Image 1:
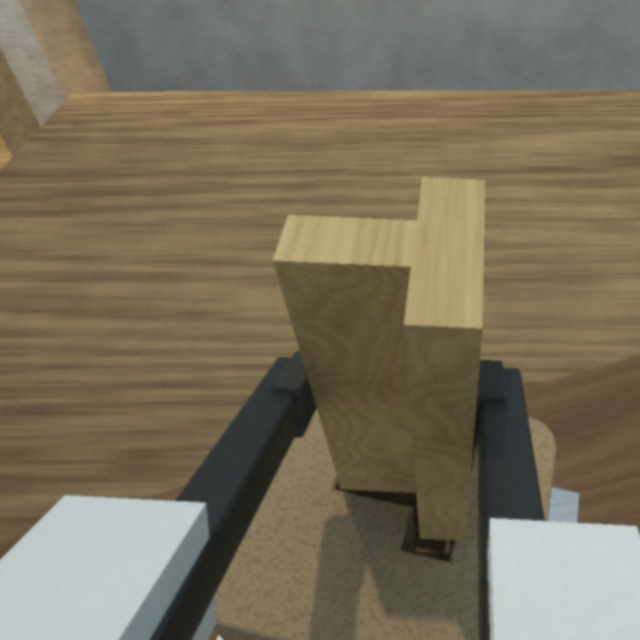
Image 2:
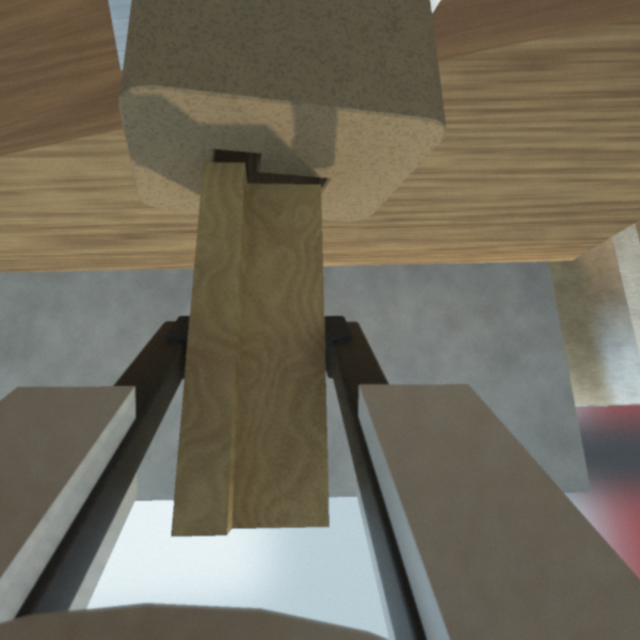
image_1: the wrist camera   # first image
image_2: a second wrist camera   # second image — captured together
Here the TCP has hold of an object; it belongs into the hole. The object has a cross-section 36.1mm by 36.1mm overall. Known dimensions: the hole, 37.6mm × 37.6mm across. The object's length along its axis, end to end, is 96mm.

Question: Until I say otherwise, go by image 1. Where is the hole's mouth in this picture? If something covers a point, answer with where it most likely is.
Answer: (401, 481)
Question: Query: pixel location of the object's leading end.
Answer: (405, 473)
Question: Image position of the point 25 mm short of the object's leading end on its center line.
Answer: (401, 432)
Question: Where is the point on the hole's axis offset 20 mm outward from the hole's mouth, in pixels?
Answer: (398, 445)
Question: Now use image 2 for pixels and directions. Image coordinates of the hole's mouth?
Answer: (269, 182)
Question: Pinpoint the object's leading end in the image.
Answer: (265, 192)
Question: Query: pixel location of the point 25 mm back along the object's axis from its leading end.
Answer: (263, 262)
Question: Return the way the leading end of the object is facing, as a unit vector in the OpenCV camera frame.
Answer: [-0.01, -0.91, 0.42]
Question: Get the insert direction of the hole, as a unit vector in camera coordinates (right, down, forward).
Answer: [-0.02, -0.94, 0.34]
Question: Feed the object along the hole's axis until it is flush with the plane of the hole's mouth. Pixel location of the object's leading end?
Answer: (265, 183)
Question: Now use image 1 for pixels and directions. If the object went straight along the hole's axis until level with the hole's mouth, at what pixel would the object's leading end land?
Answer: (406, 478)
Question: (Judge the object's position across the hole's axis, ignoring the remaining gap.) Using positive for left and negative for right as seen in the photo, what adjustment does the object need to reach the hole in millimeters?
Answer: +1.3 mm
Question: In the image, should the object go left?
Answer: Yes
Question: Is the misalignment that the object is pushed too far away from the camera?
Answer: Yes
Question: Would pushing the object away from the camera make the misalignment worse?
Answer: Yes
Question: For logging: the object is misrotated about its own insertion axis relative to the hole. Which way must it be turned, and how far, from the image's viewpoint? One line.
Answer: clockwise 10 degrees
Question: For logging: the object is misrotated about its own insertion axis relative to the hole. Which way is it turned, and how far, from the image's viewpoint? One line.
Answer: counterclockwise 10 degrees
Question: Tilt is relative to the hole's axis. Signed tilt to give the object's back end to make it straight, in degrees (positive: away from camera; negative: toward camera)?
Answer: +5°
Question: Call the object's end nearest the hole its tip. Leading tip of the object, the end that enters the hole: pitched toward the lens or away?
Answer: Away
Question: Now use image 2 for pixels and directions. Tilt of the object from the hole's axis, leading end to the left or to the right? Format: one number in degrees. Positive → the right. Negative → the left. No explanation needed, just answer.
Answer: +1
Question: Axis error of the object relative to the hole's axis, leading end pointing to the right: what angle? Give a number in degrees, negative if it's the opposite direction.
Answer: +1
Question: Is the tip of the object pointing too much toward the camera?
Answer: No
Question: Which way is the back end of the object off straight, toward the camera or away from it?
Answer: Toward the camera, by 5°.
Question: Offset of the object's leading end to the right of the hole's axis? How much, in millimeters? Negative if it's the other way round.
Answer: -1.1
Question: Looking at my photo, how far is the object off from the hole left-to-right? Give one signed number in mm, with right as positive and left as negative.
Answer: -1.1 mm
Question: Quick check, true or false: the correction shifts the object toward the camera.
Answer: True
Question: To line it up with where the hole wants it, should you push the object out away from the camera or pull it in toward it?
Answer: Pull in
